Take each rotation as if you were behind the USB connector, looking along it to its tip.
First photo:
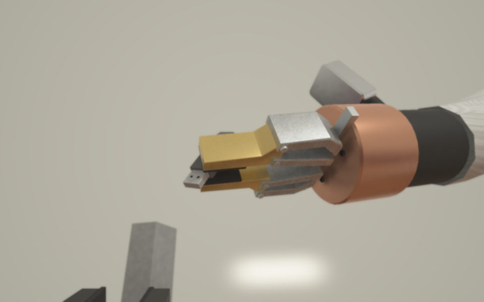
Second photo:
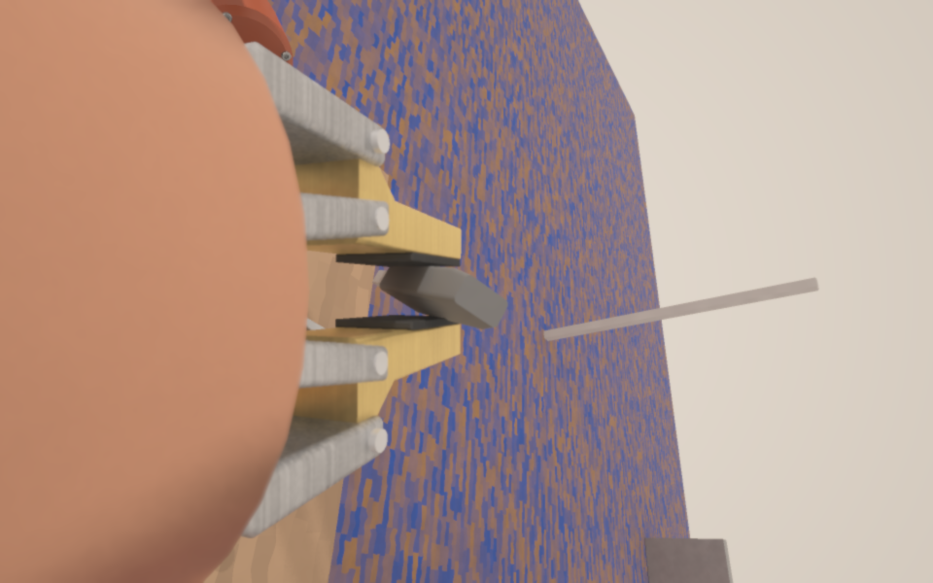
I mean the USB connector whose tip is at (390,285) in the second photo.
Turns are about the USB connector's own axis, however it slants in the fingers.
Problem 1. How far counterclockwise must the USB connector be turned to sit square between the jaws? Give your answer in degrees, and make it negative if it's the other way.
30
